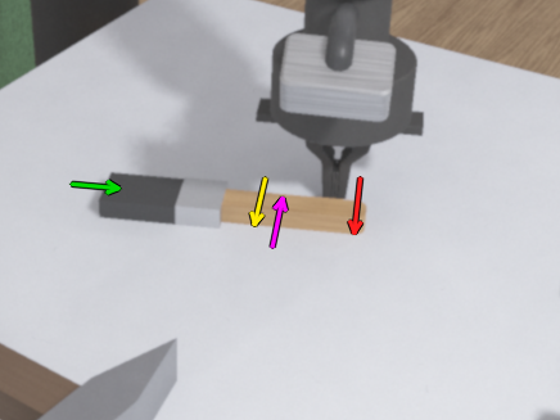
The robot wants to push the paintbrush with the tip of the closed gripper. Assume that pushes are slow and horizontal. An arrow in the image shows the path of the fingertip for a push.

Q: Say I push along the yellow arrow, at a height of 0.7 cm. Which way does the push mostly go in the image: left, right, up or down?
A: down

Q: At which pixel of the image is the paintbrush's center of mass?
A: (220, 204)

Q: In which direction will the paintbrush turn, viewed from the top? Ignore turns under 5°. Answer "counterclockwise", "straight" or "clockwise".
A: clockwise
